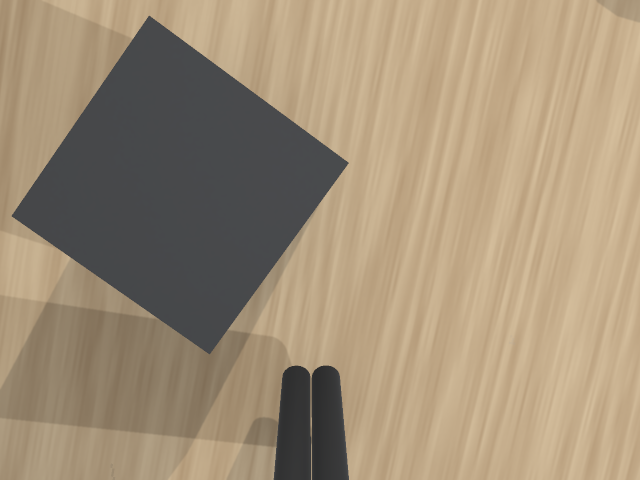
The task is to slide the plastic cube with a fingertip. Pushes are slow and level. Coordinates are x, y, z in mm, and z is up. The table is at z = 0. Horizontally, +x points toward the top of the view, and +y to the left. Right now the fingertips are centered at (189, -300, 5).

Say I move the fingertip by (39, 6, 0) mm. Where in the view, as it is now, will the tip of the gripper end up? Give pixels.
(280, 209)

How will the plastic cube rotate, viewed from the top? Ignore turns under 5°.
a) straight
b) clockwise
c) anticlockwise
c
